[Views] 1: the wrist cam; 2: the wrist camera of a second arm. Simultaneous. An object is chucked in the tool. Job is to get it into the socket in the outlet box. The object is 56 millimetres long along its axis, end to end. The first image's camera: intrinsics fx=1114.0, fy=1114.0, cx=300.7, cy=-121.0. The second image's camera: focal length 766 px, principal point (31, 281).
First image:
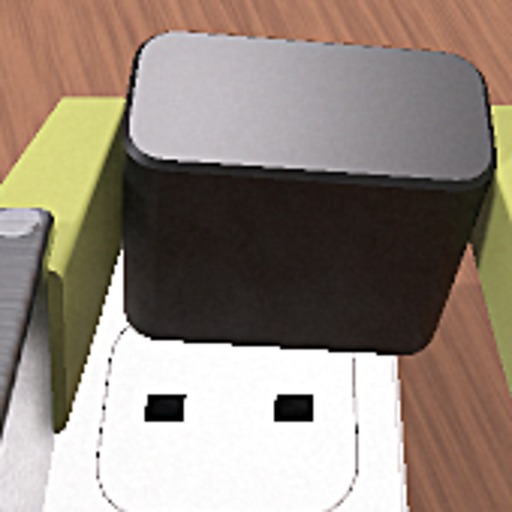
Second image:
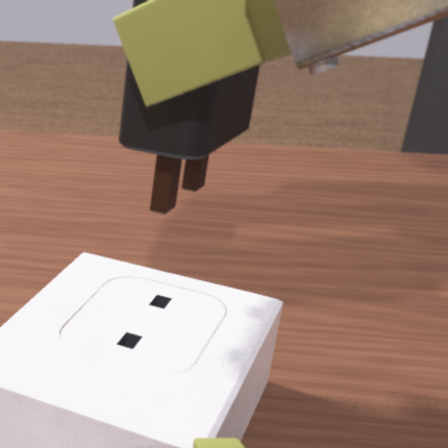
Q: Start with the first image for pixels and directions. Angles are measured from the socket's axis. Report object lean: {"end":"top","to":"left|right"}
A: {"end":"top","to":"right"}
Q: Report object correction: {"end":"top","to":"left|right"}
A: {"end":"top","to":"left"}
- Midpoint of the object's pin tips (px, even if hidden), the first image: (272, 333)
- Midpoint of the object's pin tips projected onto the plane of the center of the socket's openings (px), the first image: (273, 424)
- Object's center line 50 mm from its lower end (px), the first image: (307, 132)
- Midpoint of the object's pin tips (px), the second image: (178, 198)
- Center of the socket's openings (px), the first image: (230, 407)
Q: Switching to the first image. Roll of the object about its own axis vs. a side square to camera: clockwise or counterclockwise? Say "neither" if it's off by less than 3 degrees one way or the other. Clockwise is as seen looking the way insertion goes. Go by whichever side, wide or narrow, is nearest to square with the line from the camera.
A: Counterclockwise
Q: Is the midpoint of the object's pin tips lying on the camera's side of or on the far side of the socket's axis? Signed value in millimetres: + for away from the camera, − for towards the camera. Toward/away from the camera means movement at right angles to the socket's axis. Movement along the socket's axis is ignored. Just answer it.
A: -3.3
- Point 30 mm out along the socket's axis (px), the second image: (156, 211)
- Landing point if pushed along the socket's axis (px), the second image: (165, 310)
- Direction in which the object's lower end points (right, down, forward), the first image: [-0.10, 0.75, 0.65]
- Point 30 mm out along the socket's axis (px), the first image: (224, 319)
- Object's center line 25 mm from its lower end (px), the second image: (193, 94)
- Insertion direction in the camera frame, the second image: [-0.01, 0.88, 0.47]
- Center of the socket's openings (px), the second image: (145, 320)
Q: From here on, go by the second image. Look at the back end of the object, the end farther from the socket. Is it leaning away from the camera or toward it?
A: Away
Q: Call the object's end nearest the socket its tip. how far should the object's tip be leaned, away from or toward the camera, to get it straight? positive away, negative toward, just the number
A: +5°
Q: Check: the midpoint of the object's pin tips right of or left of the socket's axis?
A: Right
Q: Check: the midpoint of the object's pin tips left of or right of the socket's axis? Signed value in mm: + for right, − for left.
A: 4.8
